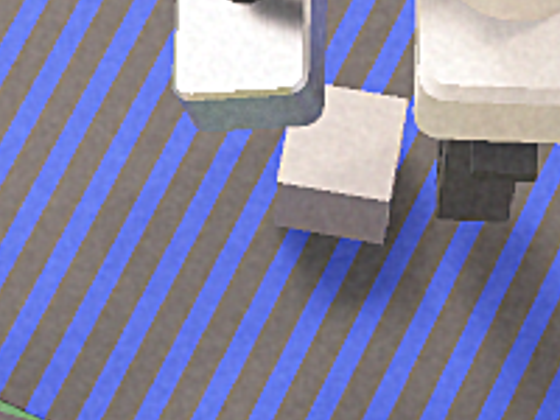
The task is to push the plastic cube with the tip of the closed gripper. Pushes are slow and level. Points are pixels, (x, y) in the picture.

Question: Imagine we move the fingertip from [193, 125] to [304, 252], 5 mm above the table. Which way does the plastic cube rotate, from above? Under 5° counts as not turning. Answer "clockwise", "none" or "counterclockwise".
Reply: counterclockwise
